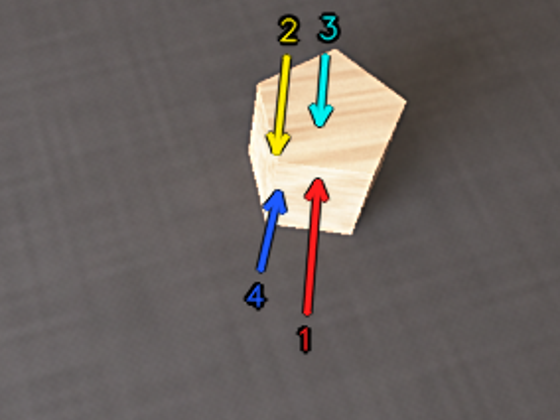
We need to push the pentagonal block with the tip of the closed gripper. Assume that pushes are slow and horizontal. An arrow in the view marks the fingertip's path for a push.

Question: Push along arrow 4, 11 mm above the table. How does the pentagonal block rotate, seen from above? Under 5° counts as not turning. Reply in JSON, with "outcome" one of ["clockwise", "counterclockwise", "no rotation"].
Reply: {"outcome": "clockwise"}
